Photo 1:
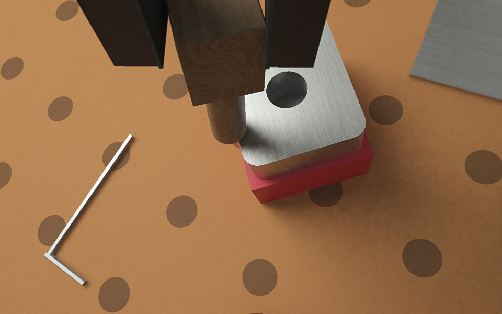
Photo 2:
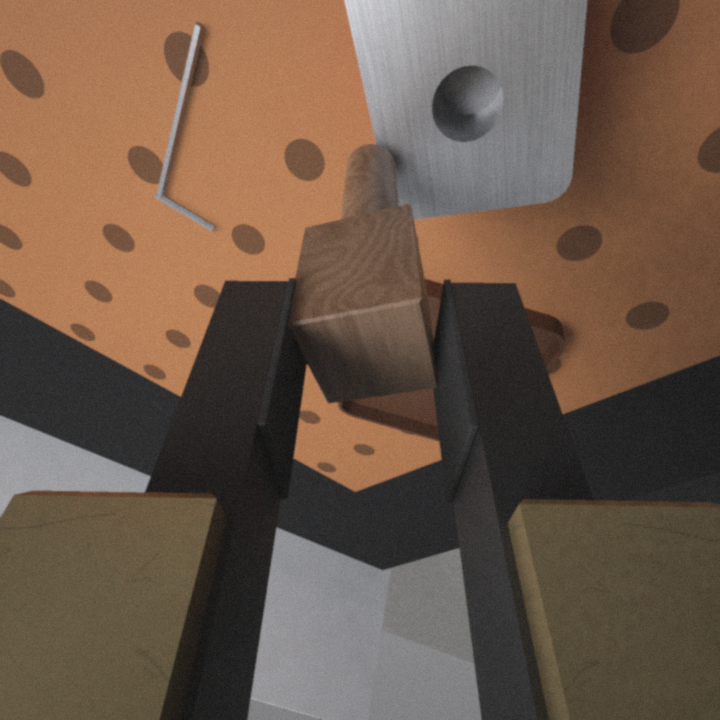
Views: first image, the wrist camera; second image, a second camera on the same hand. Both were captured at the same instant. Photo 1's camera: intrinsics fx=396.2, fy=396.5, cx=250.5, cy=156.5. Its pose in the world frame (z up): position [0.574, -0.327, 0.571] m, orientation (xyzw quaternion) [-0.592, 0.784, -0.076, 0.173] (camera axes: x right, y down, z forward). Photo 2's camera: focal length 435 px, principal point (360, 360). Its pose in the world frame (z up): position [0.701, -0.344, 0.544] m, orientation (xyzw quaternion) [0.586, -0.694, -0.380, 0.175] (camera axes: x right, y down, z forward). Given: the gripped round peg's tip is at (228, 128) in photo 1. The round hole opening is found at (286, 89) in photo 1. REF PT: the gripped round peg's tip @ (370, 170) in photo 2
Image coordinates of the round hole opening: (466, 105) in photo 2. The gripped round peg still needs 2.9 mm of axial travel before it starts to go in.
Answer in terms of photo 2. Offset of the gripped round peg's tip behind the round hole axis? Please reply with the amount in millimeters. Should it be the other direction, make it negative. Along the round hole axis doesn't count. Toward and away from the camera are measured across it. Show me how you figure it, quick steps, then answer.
Photo 2: leading end at (370, 170), round hole at (466, 105)
Photo 1: leading end at (228, 128), round hole at (286, 89)
Let g be the gap along the axis, d the offset away from photo 2's camera, and s the offset to the right in photo 2
s ≈ -20.9 mm
In photo 2 it looks 17.1 mm out along the axis: 0.3 g + 0.92 d + 0.24 s = 17.1
In photo 1 it looks -10.8 mm out along the axis: 0.49 g - 0.82 d - 0.31 s = -10.8
Solving: g = 3.2 mm, d = 23.0 mm
Final answer: 23.0
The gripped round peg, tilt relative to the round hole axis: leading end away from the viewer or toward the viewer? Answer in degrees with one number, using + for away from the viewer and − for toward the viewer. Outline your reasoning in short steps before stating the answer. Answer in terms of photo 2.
If it were straight, the gripped round peg would be seen about 27° from end-on
It's seen about 24° from end-on
Its tail end leans 27 - 24 = 3° toward the viewer, so its leading end points away from the viewer
Final answer: 3
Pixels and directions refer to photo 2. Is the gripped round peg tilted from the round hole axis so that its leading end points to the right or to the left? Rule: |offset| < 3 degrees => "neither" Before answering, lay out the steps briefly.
Leading end at (370, 170)
50 mm back along its center line: (369, 268)
If it were straight, that would be at (329, 269)
The difference has a component of 38.7 px to the right
At about 4.47 px/mm, that's 38.7 / 4.47 = 8.7 mm
Its tail end leans asin(8.7 / 50) = 10° that way, so its leading end points to the left
Final answer: left
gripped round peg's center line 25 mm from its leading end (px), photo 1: (225, 100)
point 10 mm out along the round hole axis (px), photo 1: (284, 78)
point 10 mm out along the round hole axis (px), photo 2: (465, 119)
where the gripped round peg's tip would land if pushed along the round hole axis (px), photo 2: (372, 165)
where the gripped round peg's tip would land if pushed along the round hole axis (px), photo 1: (230, 130)
